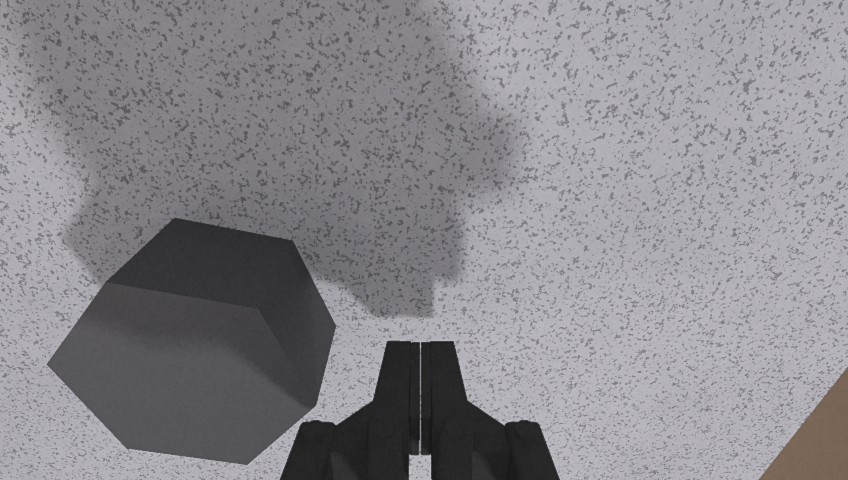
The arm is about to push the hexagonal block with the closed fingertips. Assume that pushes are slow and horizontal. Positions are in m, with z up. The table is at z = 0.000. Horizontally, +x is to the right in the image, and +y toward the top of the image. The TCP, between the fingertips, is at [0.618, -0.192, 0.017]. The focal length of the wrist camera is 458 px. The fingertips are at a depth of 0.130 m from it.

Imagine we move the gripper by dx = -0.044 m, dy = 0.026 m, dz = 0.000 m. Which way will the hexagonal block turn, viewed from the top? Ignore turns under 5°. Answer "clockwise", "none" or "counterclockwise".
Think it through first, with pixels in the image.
The push goes from [420, 359] to [246, 283].
In the image, it goes mostly left.
The center of mass is at [211, 342].
The push's line passes above the center of mass.
Pushing left, above the center of mass, turns it counterclockwise.
Answer: counterclockwise

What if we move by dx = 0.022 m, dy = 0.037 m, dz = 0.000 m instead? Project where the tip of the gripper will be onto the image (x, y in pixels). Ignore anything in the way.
[510, 246]
